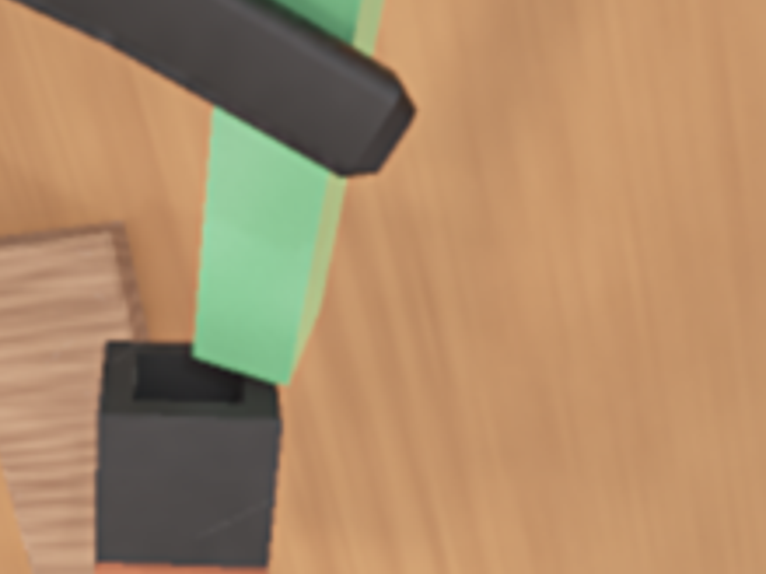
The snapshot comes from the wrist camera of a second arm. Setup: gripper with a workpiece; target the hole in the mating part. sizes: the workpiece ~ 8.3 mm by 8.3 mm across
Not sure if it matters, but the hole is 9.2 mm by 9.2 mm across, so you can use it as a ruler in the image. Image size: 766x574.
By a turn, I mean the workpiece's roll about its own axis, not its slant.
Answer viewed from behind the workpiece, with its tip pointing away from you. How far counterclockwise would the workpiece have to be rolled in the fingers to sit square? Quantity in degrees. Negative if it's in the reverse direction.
21.8
